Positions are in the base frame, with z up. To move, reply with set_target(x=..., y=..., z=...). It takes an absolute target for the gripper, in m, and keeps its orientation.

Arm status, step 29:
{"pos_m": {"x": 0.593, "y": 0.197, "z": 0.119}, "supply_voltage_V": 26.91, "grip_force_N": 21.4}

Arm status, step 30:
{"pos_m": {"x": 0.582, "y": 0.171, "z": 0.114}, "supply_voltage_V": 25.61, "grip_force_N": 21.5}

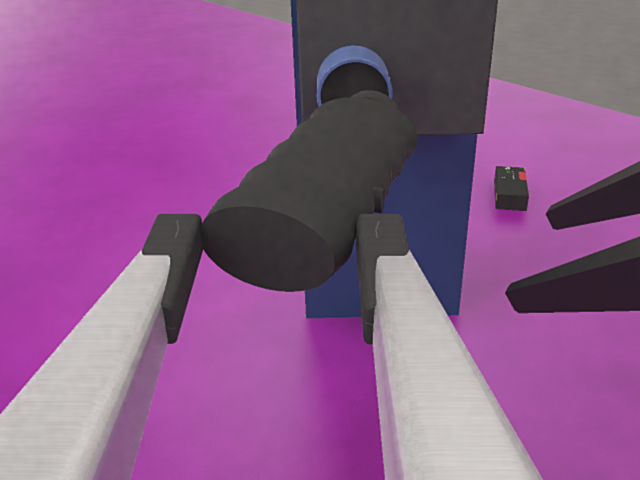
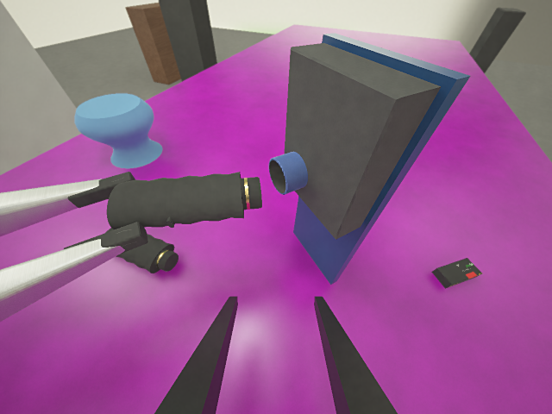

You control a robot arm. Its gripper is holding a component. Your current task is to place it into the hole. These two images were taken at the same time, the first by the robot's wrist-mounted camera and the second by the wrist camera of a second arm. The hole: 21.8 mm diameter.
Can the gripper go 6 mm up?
set_target(x=0.582, y=0.171, z=0.120)
